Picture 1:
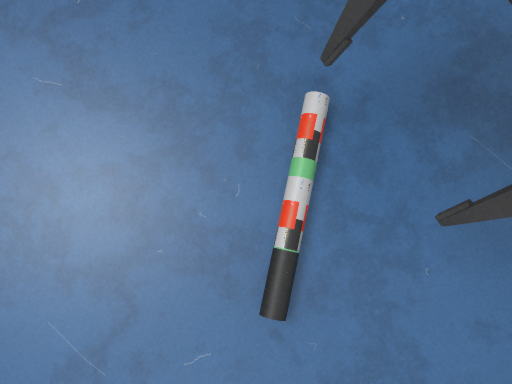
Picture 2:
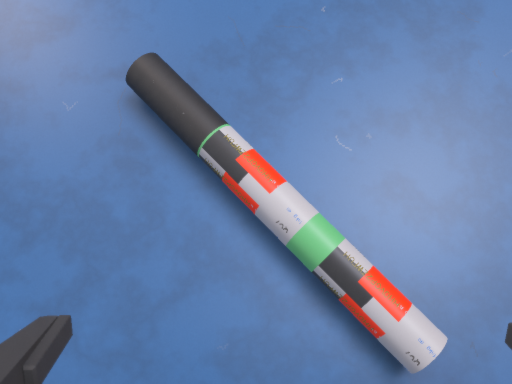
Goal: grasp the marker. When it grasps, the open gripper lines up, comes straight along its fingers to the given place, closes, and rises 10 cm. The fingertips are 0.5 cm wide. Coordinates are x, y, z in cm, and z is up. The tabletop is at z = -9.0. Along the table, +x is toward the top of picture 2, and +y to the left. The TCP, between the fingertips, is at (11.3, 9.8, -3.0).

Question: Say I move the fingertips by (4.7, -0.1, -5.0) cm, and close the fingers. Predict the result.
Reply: It slips out of the fingers as they lift.

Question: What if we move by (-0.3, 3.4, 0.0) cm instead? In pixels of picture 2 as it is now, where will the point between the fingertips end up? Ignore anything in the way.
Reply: (128, 342)

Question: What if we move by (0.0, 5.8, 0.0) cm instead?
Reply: (13, 327)
